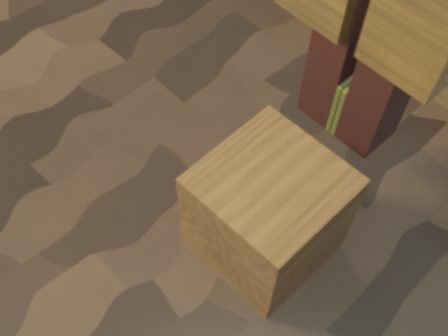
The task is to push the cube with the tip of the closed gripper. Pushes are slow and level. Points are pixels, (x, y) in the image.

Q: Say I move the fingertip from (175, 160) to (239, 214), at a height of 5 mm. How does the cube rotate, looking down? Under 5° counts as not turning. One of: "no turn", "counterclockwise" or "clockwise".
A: no turn
